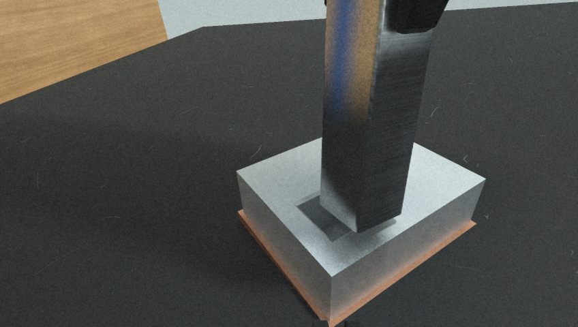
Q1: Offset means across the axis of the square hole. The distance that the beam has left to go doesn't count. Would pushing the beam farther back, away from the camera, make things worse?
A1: No

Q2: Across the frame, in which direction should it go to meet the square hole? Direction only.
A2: left

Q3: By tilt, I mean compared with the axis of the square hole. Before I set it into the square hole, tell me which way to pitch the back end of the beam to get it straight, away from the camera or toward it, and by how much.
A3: Toward the camera by 8.7°
